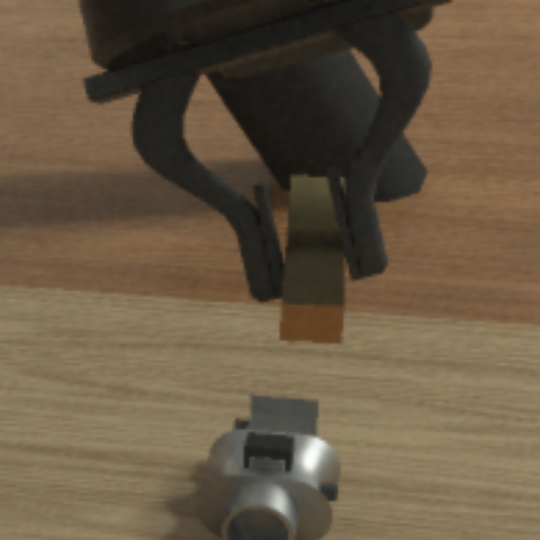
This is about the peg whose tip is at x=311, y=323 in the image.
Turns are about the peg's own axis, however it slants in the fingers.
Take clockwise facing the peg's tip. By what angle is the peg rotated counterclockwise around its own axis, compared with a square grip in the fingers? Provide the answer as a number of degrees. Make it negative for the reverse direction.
-18.3
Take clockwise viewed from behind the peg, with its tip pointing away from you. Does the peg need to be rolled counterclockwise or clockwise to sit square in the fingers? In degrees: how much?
Clockwise, 18.3 degrees
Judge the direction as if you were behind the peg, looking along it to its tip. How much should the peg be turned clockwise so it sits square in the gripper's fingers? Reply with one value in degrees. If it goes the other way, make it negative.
18.3
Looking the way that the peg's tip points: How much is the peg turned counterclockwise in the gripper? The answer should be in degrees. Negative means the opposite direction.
18.3
